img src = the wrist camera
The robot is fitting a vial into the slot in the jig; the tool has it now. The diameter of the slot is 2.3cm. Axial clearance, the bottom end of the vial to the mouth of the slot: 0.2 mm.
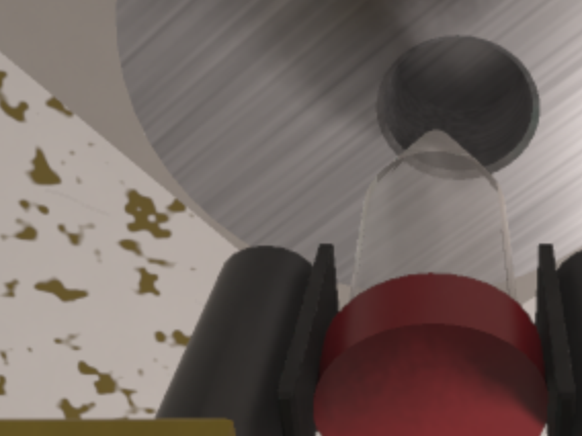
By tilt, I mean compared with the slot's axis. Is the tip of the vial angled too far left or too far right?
Too far left
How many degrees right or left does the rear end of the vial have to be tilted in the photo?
2° left.
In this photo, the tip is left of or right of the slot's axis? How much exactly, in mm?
left, 3.2 mm
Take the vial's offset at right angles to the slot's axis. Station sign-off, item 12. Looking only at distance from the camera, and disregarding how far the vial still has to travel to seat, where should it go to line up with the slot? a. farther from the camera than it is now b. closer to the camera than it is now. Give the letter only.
b
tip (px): [435, 143]
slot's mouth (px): [458, 110]
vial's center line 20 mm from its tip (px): [434, 223]
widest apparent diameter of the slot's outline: 150 px
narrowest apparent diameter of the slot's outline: 132 px
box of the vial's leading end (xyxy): [420, 130, 451, 156]
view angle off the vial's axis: 32°
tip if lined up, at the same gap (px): [458, 111]
